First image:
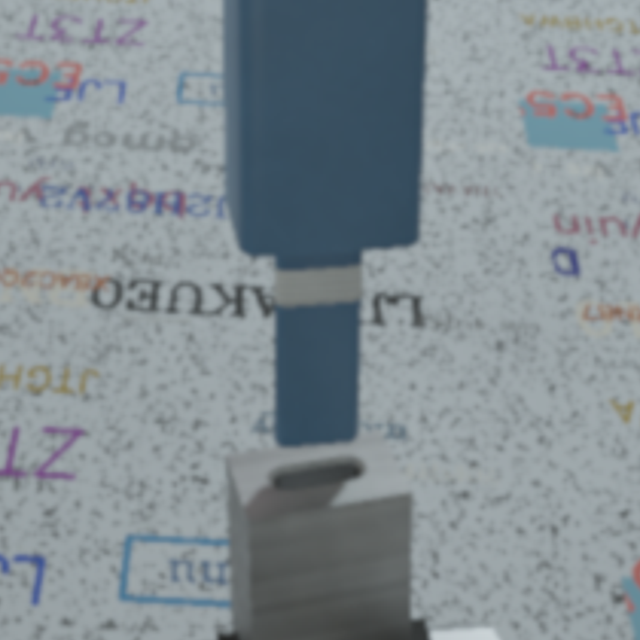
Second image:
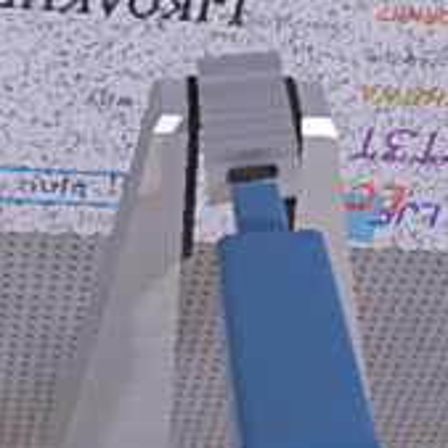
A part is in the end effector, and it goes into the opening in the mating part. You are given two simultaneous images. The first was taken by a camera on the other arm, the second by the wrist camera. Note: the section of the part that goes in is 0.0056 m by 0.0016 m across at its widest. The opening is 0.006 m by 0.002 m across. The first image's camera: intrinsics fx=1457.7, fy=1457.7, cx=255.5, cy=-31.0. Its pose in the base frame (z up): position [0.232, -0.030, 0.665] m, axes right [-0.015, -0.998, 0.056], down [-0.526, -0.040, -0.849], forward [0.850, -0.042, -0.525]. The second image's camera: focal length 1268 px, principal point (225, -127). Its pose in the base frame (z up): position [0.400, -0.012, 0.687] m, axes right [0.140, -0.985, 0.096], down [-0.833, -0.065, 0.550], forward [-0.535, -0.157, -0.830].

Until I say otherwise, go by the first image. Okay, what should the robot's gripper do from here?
Twist the part 5 deg counterclockwise, as seen from its back end. Then push it straight in.
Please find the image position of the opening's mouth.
(317, 472)
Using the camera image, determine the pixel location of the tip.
(316, 438)
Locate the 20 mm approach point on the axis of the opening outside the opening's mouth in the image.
(313, 195)
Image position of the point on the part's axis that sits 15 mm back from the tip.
(319, 227)
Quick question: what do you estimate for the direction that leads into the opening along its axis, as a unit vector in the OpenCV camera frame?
[0.02, 0.95, 0.31]
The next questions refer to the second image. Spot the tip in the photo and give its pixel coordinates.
(254, 187)
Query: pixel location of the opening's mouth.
(252, 175)
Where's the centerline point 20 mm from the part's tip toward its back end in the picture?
(275, 299)
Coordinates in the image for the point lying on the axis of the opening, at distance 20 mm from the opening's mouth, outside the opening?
(267, 286)
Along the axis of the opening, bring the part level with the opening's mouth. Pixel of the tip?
(252, 174)
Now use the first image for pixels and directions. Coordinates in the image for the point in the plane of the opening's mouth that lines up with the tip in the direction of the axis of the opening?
(316, 472)
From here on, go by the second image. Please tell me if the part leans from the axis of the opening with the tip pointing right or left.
Left
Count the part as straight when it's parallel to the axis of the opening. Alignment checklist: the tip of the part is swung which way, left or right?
left
